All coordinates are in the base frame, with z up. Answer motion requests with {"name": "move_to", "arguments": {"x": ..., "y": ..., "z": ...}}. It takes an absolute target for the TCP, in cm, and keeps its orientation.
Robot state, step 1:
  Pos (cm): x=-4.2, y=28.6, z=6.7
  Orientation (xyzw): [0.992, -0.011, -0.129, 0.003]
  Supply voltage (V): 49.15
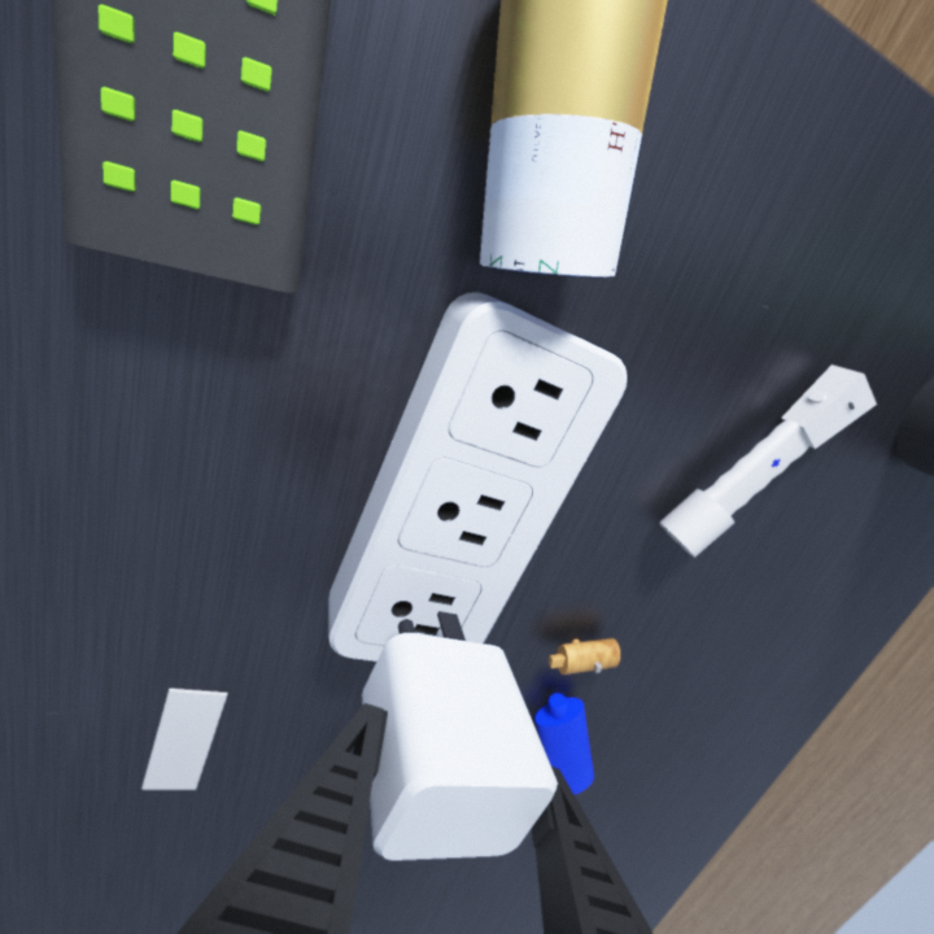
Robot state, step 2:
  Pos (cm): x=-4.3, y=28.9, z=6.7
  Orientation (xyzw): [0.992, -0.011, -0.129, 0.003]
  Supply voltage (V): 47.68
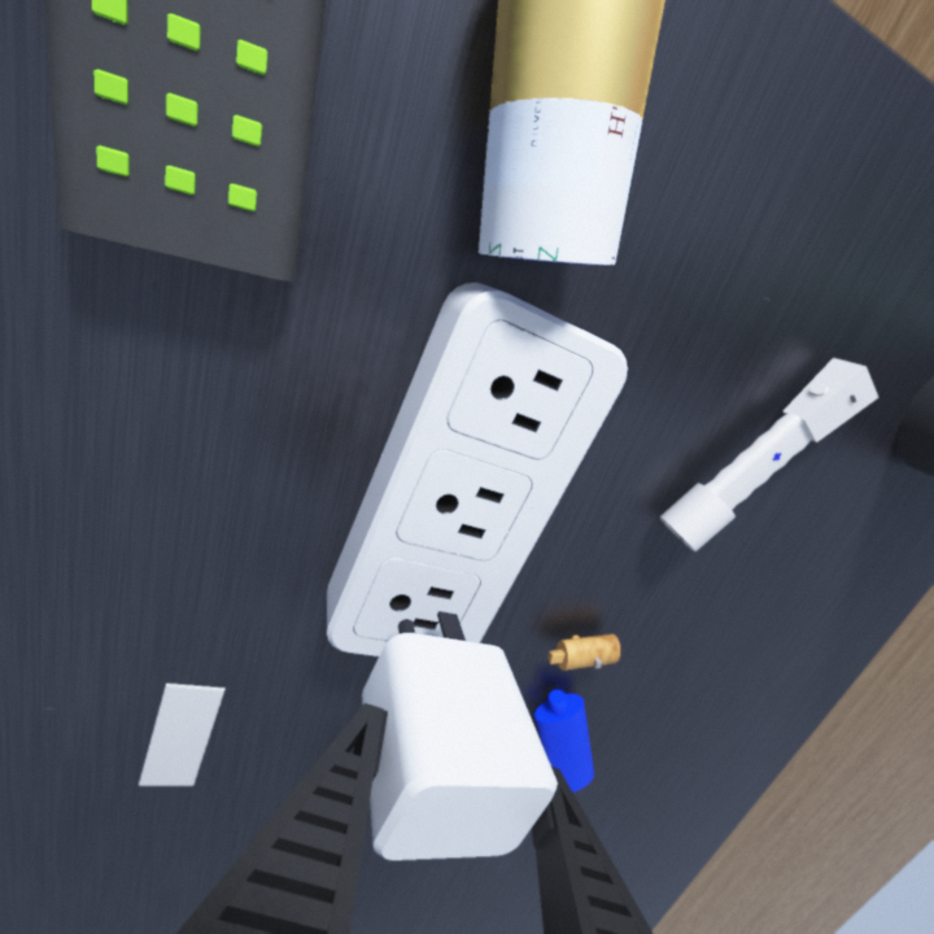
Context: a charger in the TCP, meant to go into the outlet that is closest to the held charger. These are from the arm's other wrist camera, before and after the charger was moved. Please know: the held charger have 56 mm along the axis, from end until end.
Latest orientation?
[0.992, -0.011, -0.129, 0.003]
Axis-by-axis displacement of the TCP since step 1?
x=-0.1, y=0.3, z=0.0
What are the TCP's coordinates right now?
x=-4.3, y=28.9, z=6.7
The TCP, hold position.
{"name": "move_to", "arguments": {"x": -4.3, "y": 28.9, "z": 6.7}}
